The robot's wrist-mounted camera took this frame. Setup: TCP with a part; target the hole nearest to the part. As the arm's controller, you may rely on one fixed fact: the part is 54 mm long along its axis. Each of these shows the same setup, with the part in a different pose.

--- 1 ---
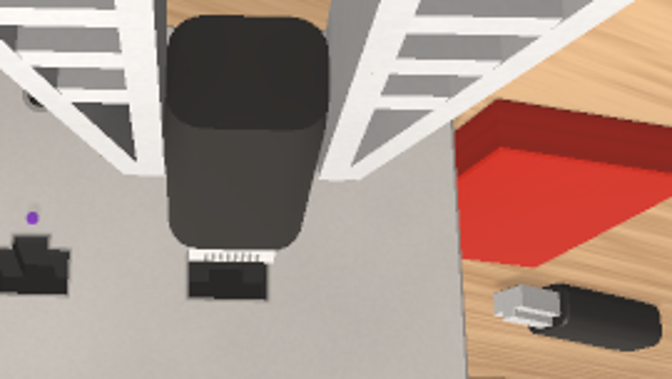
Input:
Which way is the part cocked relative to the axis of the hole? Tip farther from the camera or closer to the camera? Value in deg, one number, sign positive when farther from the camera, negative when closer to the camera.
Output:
0
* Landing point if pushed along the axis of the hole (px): (227, 276)

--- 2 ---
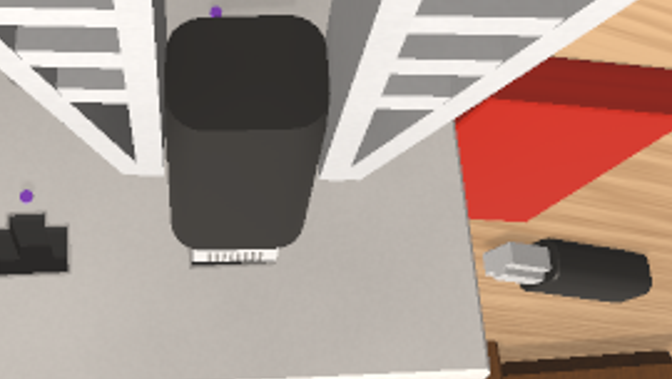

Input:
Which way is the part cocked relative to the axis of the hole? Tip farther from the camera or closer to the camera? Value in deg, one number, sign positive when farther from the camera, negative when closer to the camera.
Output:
0
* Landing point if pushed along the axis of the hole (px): (231, 262)

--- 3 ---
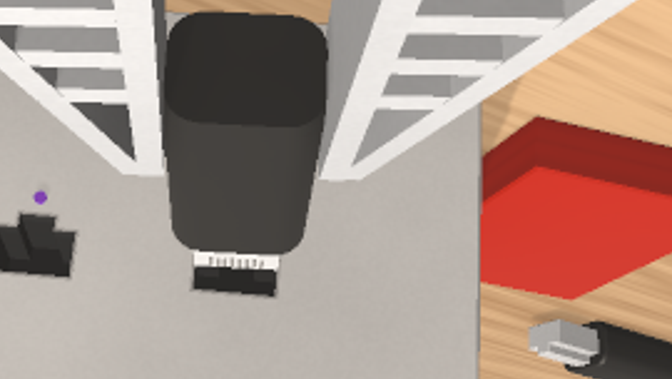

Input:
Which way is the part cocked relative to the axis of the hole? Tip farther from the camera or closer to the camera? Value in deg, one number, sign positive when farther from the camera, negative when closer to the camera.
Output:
0
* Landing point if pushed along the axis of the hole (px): (235, 271)

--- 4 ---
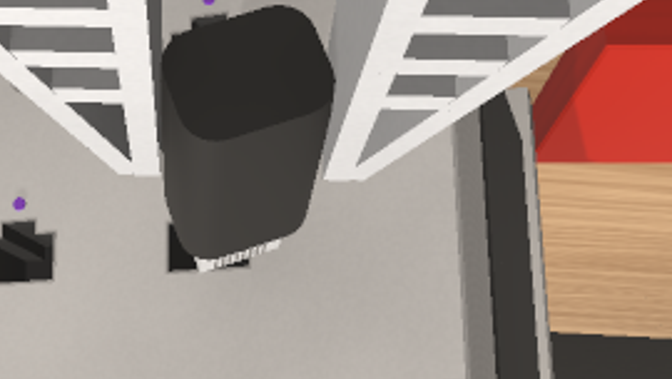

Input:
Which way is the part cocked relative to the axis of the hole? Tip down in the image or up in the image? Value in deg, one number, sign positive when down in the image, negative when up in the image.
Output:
4
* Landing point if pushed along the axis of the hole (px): (237, 243)

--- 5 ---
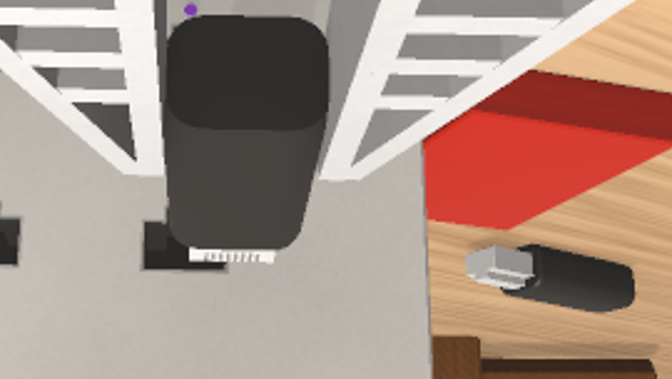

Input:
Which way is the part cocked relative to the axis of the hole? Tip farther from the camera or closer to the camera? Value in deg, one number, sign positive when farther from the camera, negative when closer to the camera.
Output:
-2
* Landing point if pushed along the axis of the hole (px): (228, 256)

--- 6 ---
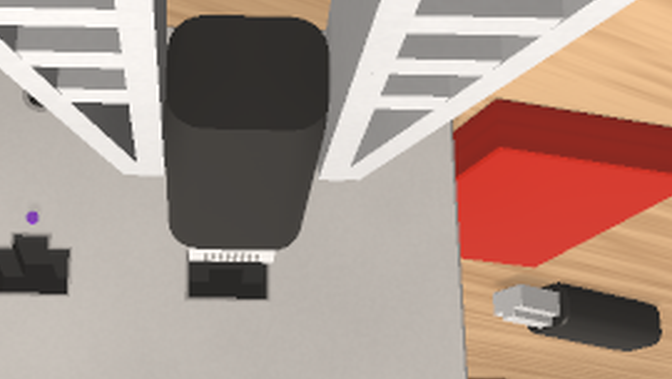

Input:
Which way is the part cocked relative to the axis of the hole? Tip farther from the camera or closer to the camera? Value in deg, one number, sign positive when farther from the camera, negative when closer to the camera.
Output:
0
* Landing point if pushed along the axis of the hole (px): (227, 277)

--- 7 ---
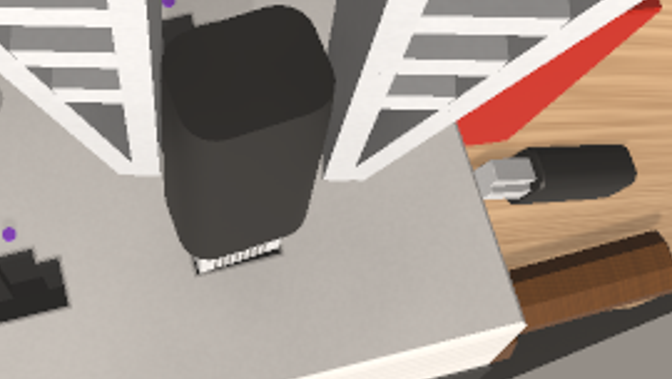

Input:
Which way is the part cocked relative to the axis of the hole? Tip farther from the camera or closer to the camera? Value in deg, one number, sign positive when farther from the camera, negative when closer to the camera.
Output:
-3
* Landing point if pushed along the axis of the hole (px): (231, 240)

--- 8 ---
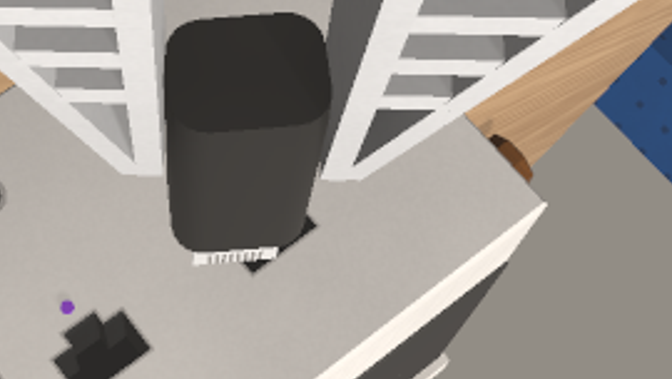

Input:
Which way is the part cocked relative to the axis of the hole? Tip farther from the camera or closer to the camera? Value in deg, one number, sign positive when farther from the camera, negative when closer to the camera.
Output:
0
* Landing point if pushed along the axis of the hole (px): (229, 258)
